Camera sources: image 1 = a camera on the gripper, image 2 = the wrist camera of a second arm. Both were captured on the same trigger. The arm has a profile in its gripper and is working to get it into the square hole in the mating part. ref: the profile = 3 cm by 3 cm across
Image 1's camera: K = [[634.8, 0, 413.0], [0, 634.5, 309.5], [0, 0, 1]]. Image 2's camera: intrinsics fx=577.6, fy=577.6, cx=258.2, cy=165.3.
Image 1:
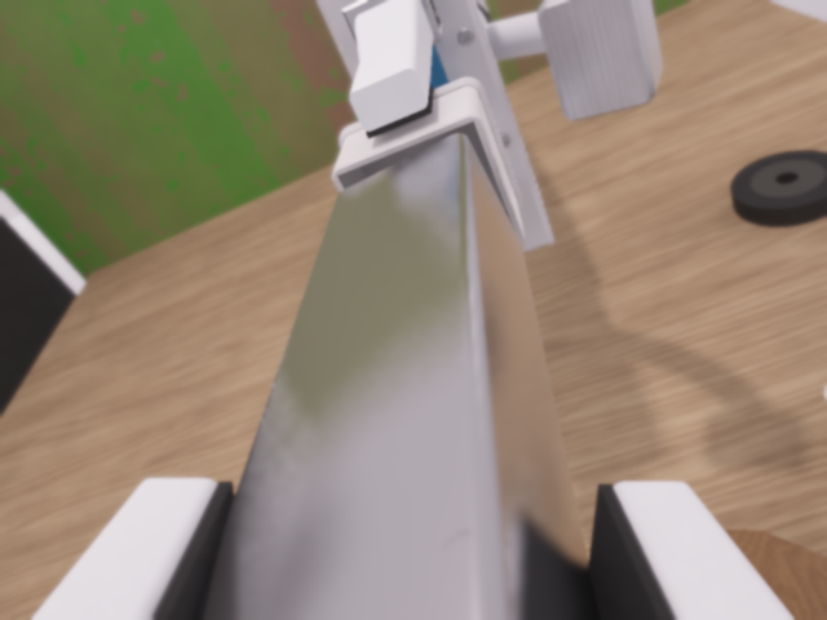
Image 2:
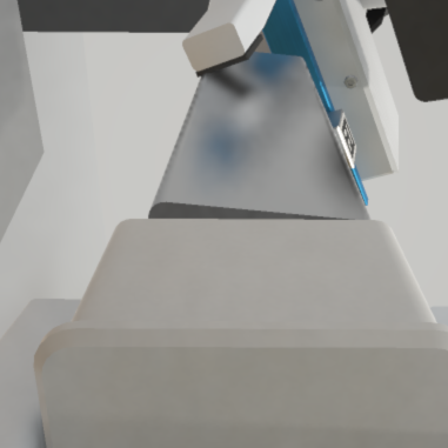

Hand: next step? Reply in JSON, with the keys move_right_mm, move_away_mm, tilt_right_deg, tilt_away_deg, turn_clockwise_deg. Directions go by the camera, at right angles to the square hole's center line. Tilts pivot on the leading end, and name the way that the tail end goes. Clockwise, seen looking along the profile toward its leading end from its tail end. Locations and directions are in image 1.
{"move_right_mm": 0.1, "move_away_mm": 0.0, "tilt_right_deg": 0, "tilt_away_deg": 0, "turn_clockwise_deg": 5}

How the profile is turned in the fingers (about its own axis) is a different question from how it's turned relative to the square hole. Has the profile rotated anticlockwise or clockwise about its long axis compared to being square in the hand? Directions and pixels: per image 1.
Anticlockwise

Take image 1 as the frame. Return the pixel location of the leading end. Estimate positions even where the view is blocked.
(430, 224)

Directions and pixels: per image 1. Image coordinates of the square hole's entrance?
(431, 212)

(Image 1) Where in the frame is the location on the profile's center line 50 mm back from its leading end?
(424, 378)

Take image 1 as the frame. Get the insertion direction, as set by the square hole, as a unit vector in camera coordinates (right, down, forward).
[0.04, -0.56, 0.83]

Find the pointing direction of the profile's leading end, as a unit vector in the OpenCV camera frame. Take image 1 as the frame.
[0.04, -0.56, 0.83]

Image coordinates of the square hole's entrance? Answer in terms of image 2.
(252, 334)

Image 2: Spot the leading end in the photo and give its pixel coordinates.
(253, 308)

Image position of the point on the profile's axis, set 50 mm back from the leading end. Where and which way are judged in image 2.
(253, 172)

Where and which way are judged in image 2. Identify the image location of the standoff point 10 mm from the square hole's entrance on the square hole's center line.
(252, 290)

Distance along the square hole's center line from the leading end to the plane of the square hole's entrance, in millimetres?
6 mm

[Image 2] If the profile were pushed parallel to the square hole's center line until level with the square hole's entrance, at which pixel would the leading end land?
(253, 334)

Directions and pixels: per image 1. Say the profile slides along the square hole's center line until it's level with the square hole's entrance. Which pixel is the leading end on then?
(431, 212)
